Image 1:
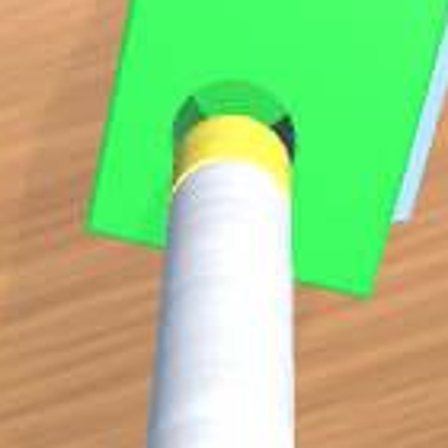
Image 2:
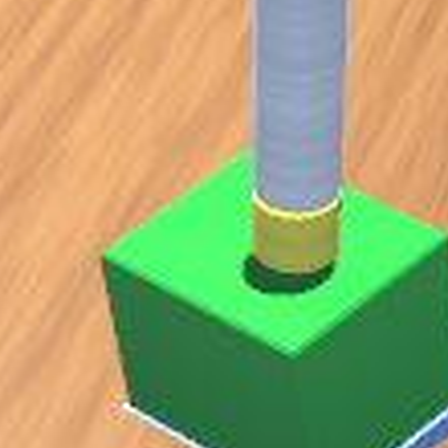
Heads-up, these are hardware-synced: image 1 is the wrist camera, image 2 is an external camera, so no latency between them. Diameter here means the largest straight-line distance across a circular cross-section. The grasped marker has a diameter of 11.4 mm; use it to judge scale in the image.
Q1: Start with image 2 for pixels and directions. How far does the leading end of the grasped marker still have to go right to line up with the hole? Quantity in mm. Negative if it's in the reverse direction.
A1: -1
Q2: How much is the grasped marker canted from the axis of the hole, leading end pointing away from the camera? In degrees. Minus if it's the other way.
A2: +3.3
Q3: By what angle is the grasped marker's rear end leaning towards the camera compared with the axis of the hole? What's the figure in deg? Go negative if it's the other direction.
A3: +3.3
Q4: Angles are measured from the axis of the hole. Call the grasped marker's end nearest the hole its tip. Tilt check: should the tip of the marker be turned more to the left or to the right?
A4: right
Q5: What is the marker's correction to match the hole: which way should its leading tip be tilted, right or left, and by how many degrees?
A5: Right, 7.4 degrees
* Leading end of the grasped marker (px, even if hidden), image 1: x=232, y=166
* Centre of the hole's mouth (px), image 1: x=233, y=142
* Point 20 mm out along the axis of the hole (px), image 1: x=222, y=206
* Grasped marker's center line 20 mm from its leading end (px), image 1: x=228, y=262
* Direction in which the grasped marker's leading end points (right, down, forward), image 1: [-0.03, -0.60, 0.80]
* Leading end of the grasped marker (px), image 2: x=295, y=250
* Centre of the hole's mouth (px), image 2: x=288, y=266
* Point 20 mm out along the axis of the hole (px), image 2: x=269, y=141
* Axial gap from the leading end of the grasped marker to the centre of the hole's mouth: 3 mm
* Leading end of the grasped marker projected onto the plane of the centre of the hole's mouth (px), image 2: x=298, y=268
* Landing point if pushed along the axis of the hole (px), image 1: x=233, y=157
